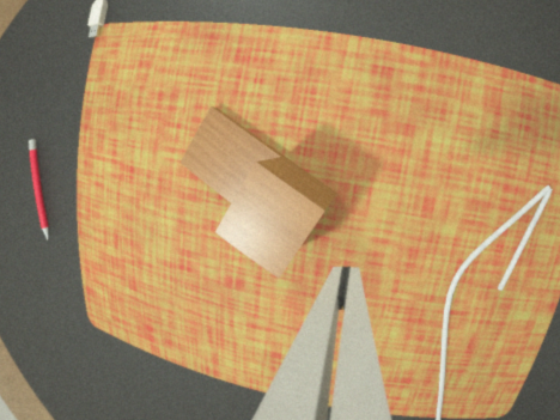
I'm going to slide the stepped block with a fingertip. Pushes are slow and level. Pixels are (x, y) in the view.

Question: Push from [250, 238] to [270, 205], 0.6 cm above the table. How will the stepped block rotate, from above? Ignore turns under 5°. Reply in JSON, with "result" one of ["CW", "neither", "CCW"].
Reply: {"result": "neither"}
